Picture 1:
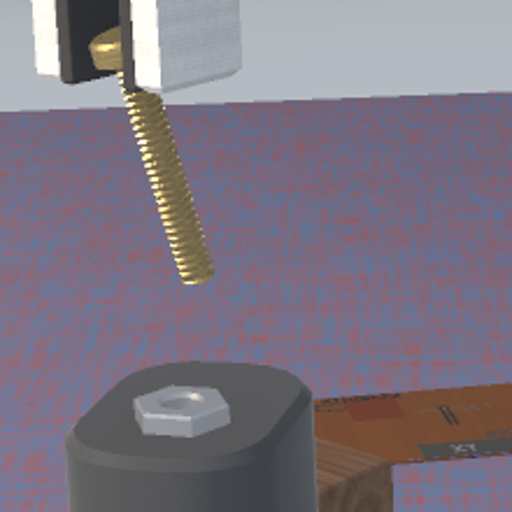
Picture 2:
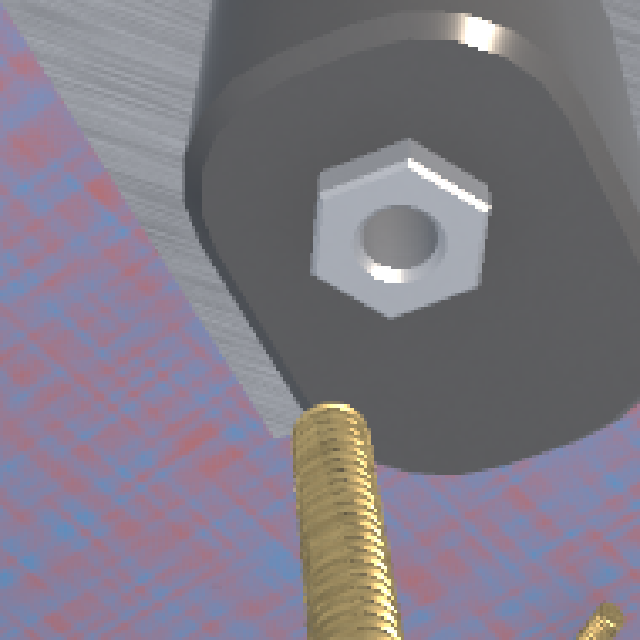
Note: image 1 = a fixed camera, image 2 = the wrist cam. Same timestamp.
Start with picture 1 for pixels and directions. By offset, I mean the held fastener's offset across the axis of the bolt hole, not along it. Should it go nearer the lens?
No
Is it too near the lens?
Yes
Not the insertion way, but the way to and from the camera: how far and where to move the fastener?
2.8 mm farther from the camera
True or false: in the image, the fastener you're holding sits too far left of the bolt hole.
False
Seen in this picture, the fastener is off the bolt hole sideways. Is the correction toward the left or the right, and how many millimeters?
Toward the left, 3.4 mm
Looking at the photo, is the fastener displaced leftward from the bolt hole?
No
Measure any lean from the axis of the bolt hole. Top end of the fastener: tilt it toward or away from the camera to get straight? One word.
away
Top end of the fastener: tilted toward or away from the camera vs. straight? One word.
toward
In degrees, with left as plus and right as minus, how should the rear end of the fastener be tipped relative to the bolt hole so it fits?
-13°
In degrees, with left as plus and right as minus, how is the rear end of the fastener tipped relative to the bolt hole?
+13°
